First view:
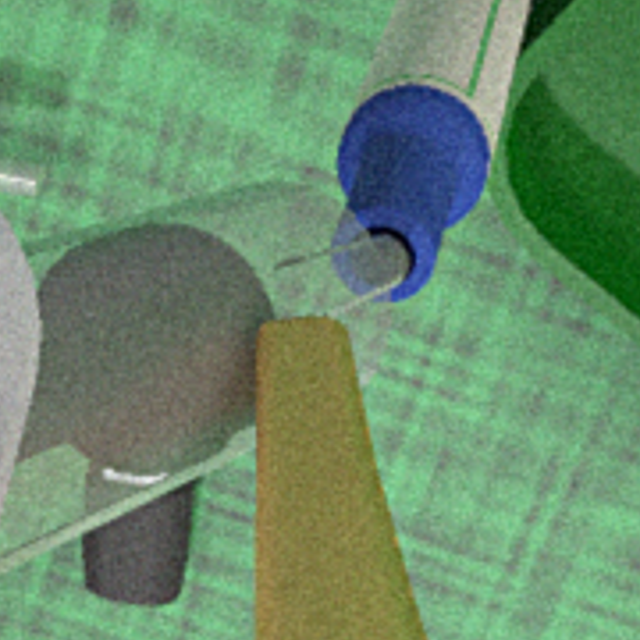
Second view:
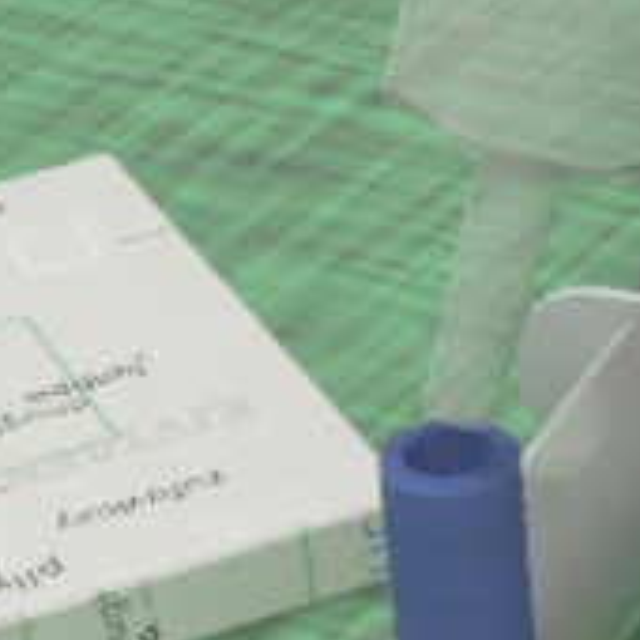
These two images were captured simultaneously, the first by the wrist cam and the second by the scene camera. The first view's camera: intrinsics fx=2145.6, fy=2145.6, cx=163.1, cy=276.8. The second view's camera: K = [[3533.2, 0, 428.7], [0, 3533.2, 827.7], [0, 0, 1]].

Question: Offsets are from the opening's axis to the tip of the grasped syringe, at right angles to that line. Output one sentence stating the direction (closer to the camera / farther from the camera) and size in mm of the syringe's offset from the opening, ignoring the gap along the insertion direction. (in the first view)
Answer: The syringe is 1.1 mm closer to the camera.
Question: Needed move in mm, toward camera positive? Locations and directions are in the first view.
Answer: -1.1 mm
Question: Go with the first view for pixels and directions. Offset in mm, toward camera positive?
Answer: 1.1 mm
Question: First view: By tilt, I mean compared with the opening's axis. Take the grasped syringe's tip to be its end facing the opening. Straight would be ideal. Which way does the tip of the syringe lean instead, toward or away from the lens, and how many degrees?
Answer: Away from the lens, 9°
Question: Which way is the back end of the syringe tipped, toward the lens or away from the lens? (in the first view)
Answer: Toward the lens
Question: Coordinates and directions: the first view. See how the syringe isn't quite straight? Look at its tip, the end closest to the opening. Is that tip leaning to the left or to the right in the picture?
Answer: Right
